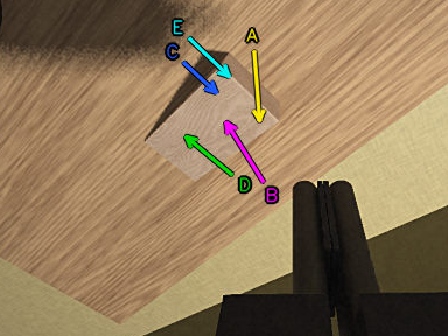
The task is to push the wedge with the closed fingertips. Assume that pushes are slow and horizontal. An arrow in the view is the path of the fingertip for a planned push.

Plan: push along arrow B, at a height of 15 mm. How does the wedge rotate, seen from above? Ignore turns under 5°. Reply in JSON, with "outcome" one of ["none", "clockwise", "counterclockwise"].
{"outcome": "none"}

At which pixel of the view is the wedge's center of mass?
(220, 116)

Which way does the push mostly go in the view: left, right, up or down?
up
